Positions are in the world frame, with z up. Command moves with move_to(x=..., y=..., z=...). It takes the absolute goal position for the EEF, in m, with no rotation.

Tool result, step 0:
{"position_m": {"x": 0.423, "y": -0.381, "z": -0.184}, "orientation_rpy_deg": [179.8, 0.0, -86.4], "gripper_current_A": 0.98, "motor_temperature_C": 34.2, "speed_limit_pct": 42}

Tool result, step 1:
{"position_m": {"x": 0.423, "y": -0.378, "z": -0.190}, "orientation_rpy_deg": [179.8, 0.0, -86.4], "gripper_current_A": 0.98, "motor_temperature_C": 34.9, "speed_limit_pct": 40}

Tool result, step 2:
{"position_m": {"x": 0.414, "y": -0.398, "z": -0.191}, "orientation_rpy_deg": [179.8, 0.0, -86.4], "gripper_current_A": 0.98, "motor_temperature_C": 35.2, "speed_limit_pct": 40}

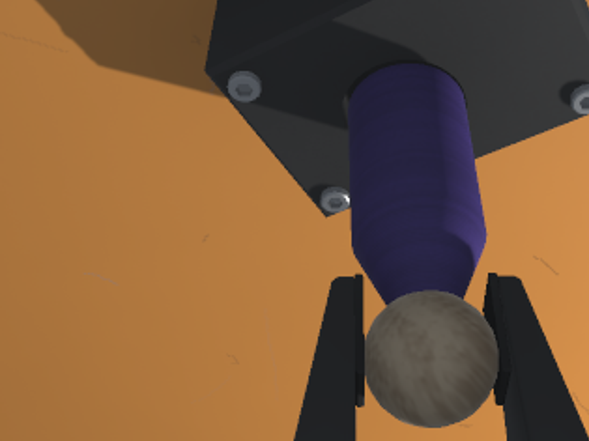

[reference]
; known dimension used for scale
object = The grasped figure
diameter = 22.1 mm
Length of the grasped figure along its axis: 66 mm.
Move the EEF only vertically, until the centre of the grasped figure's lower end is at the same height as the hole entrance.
move_to(x=0.414, y=-0.398, z=-0.194)

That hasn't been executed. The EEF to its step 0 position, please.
move_to(x=0.423, y=-0.381, z=-0.184)

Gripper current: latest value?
0.98 A

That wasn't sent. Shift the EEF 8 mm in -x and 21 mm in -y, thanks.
move_to(x=0.406, y=-0.419, z=-0.191)
